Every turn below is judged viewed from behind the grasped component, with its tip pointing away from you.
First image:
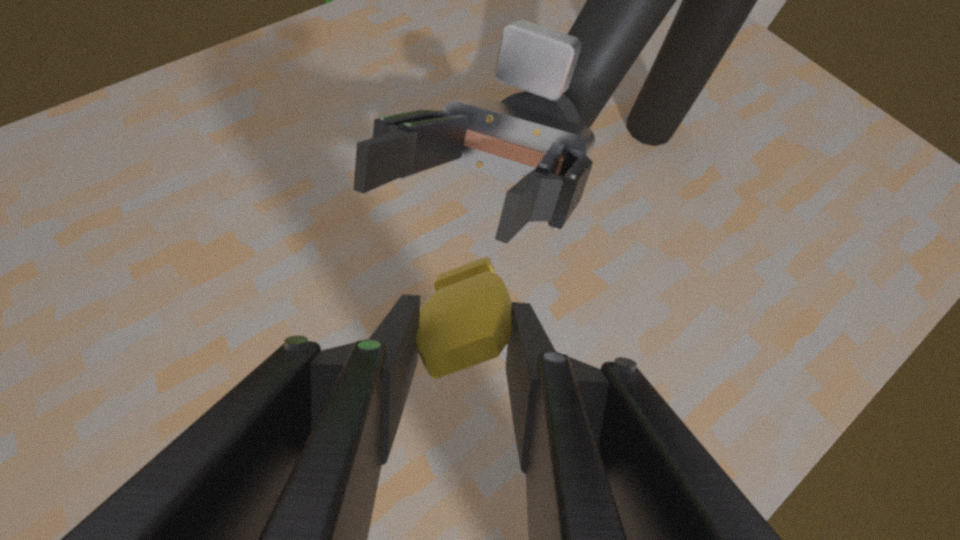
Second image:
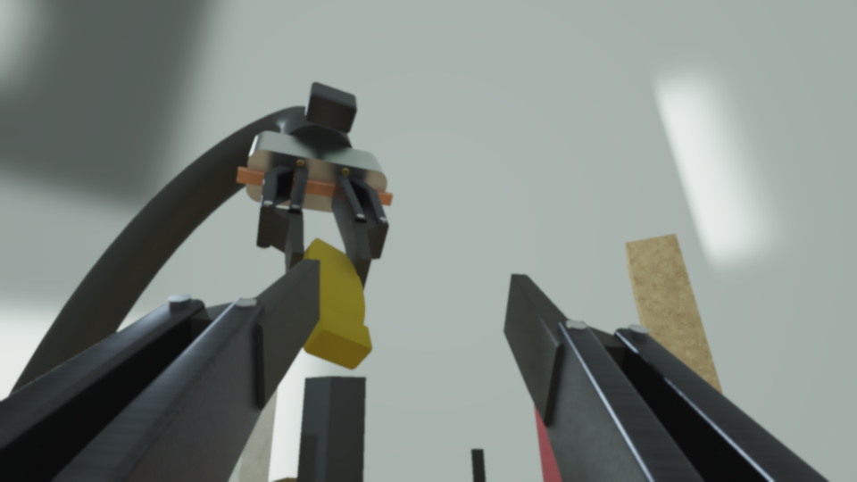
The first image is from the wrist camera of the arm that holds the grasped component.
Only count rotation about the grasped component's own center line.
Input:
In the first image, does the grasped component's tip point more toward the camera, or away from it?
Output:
away

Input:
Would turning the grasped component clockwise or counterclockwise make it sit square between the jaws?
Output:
clockwise
